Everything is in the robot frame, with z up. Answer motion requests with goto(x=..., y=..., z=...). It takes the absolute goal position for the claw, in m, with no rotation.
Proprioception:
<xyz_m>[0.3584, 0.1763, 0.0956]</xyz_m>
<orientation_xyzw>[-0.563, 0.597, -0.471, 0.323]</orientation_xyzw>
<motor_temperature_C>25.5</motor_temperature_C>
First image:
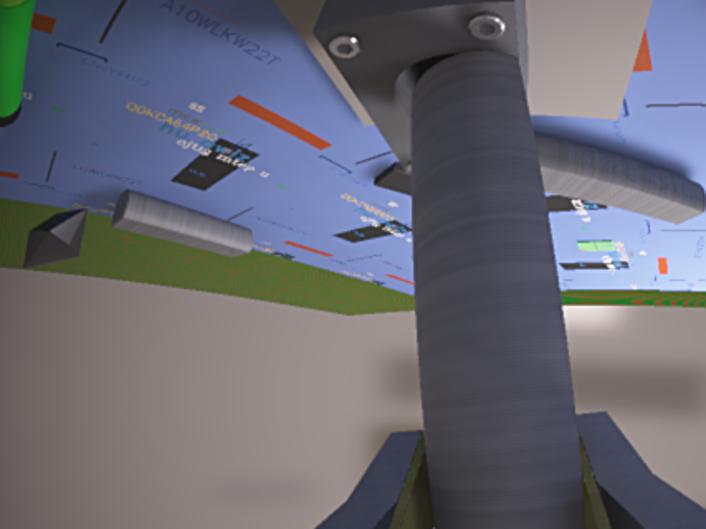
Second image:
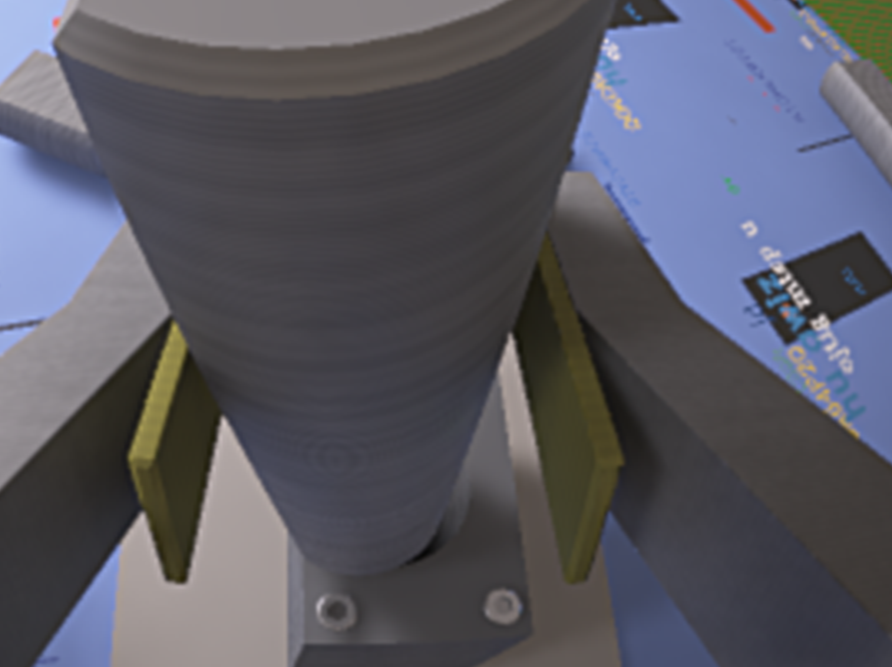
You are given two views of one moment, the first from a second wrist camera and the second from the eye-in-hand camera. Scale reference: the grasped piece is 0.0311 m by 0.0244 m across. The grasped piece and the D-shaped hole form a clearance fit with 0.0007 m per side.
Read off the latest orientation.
[-0.563, 0.597, -0.471, 0.323]

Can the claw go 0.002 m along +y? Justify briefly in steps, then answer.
Now at [0.3584, 0.1763, 0.0956]
Move by [0.0000, 0.0020, 0.0000]
x: 0.3584 + 0.0000 = 0.3584
y: 0.1763 + 0.0020 = 0.1783
z: 0.0956 + 0.0000 = 0.0956
=> goto(x=0.3584, y=0.1783, z=0.0956)
